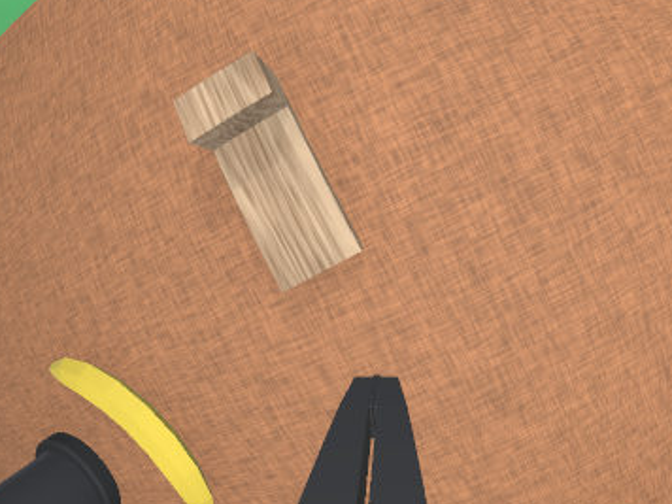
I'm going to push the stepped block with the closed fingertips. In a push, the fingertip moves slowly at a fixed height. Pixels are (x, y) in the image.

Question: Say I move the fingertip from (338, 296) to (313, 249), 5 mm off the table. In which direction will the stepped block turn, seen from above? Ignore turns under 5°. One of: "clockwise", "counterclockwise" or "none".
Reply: none
